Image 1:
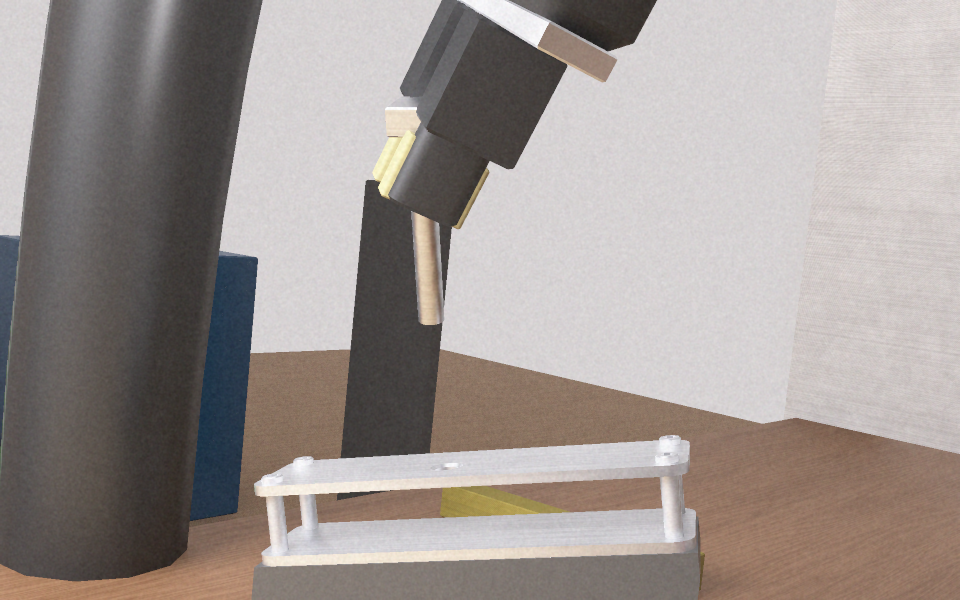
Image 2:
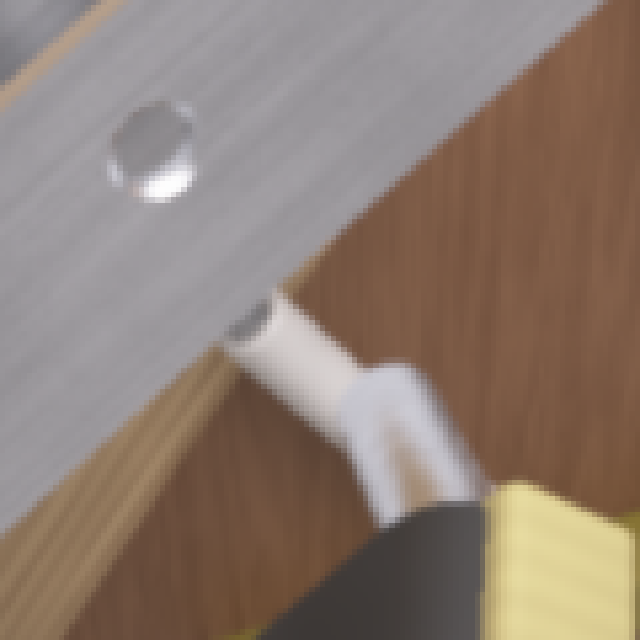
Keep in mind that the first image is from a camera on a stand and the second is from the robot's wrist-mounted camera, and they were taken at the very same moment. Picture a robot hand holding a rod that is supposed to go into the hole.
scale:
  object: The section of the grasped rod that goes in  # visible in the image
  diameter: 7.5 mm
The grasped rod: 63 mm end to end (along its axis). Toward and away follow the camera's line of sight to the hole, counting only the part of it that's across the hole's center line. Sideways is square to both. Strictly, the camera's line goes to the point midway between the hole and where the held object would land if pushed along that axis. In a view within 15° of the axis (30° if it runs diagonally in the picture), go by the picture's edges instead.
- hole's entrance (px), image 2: (157, 150)
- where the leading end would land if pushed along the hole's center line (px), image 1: (446, 466)
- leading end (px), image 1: (431, 319)
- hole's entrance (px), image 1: (446, 466)
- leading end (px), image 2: (389, 414)
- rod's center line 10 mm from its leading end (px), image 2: (419, 478)
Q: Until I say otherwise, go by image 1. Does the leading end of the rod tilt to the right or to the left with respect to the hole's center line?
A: left
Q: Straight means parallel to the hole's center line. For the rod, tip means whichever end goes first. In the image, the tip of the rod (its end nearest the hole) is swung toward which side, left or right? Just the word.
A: left
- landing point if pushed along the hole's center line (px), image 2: (157, 150)
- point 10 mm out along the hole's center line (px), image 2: (202, 201)
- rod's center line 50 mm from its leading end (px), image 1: (421, 149)
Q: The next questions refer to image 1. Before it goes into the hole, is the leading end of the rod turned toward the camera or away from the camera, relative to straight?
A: away
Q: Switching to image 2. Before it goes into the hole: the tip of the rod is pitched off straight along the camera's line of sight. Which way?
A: Away from the lens
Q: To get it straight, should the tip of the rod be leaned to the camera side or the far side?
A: Lean it 20° to the camera side.
